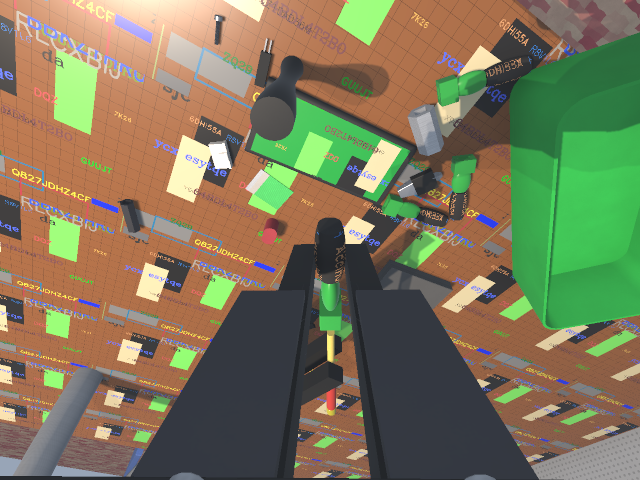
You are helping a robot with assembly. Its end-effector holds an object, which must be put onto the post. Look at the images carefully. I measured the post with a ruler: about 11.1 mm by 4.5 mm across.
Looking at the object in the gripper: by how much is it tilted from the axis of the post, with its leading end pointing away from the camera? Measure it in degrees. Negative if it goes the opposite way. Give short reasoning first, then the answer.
Leading end at [330, 316]
50 mm back along its center line: [330, 253]
If it were straight, that would be at [330, 253]
The difference has a component of 0.1 px away from the camera
At about 1.48 px/mm, that's 0.1 / 1.48 = 0.1 mm
Its tail end leans asin(0.1 / 50) = 0° that way
Final answer: 0
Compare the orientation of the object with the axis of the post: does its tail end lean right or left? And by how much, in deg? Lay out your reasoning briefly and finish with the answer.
Leading end at [330, 316]
50 mm back along its center line: [330, 253]
If it were straight, that would be at [330, 253]
The difference has a component of 0.0 px right
At about 2.13 px/mm, that's 0.0 / 2.13 = 0.0 mm
Its tail end leans asin(0.0 / 50) = 0° that way
Final answer: 0°
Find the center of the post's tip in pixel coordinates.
[330, 327]
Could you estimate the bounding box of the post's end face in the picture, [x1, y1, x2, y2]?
[326, 319, 334, 336]
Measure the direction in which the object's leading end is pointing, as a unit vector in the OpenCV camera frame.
[0.02, 0.76, 0.65]
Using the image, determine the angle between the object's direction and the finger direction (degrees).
65°
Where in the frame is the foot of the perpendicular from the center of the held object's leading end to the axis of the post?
[330, 316]
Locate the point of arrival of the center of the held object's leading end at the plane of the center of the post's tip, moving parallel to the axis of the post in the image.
[330, 327]
